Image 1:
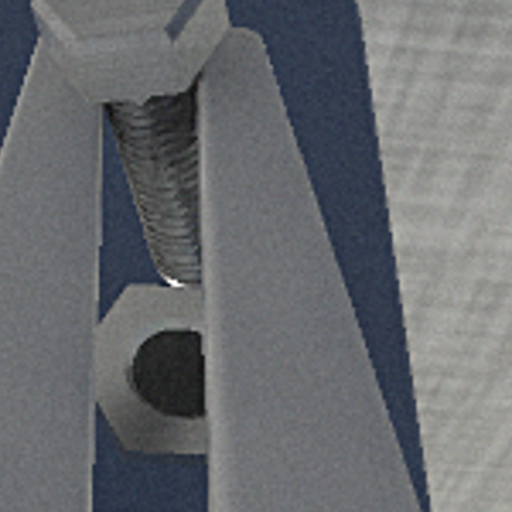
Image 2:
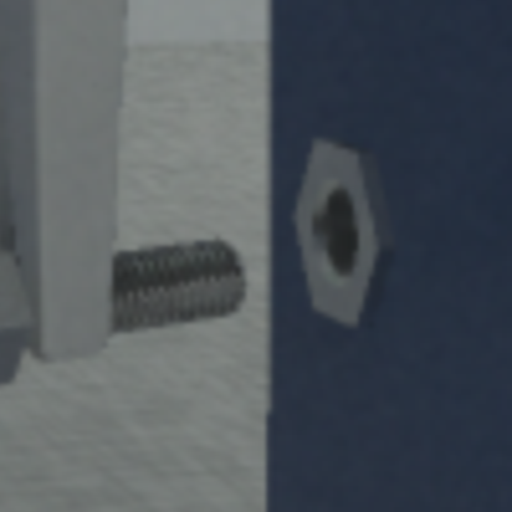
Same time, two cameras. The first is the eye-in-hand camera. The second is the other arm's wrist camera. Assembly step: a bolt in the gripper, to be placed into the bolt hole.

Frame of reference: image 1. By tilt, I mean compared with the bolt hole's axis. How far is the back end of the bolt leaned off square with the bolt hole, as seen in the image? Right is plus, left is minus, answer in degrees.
-16°

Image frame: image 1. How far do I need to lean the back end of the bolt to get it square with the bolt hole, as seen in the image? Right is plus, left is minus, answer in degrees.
16°

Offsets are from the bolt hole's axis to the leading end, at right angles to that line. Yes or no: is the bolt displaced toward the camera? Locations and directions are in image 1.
No

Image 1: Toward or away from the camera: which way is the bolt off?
Away from the camera
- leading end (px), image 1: (197, 255)
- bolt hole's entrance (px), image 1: (182, 366)
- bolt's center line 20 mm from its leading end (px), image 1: (156, 107)
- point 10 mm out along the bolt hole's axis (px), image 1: (195, 304)
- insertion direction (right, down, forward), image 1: [-0.10, 0.72, 0.69]
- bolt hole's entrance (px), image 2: (334, 232)
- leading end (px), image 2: (224, 277)
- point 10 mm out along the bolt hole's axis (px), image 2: (244, 238)
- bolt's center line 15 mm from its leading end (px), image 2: (103, 295)
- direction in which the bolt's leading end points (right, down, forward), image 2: [0.77, -0.08, 0.63]
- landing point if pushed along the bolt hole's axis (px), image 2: (334, 269)
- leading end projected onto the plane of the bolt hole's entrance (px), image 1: (182, 331)

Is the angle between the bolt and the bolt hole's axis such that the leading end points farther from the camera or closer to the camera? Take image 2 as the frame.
farther

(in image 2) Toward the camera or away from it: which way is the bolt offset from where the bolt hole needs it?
Away

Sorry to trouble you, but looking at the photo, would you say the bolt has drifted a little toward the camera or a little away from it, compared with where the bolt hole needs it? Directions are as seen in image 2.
away
